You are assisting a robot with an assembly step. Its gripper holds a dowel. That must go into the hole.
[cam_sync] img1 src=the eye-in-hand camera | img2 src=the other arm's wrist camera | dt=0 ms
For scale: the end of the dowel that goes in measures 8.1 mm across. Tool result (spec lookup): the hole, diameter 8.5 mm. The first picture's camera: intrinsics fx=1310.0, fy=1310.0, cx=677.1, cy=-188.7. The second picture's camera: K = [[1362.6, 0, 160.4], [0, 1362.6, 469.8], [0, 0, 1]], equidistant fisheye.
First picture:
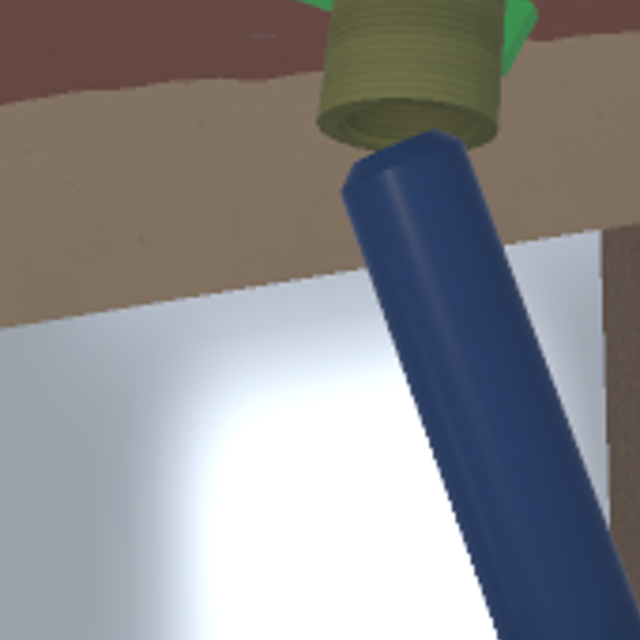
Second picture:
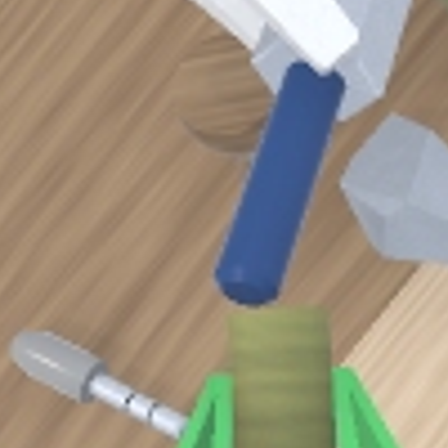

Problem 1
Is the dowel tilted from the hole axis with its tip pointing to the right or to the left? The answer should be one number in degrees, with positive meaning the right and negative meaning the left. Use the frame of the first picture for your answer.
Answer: -26
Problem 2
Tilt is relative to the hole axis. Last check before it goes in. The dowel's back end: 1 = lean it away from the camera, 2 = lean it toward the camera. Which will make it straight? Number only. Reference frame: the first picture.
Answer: 2
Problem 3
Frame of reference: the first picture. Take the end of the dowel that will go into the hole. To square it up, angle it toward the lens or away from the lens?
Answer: Away from the lens
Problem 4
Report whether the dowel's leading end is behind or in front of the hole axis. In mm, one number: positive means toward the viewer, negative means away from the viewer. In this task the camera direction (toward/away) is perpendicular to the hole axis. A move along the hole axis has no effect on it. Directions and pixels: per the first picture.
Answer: 3.9
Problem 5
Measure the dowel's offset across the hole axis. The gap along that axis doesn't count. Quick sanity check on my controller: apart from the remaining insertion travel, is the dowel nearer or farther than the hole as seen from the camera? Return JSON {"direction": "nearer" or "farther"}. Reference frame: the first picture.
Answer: {"direction": "nearer"}
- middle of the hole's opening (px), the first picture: (408, 128)
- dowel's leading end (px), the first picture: (395, 146)
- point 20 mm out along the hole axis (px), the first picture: (376, 460)
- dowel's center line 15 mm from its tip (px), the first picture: (480, 379)
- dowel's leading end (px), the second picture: (243, 294)
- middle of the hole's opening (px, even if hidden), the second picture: (277, 312)
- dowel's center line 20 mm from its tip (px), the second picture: (289, 157)
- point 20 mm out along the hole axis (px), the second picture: (267, 145)
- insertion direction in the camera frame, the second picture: [0.05, 1.00, 0.02]
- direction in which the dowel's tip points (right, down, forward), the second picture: [-0.31, 0.90, -0.32]
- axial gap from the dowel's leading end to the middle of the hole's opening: 2.4 mm
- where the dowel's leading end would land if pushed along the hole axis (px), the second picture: (244, 314)
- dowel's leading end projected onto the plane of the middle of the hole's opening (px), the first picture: (398, 108)
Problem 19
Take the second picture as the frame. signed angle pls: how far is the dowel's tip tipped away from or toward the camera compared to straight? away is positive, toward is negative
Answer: -22°
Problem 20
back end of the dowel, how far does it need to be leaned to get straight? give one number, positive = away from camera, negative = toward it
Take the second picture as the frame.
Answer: -22°
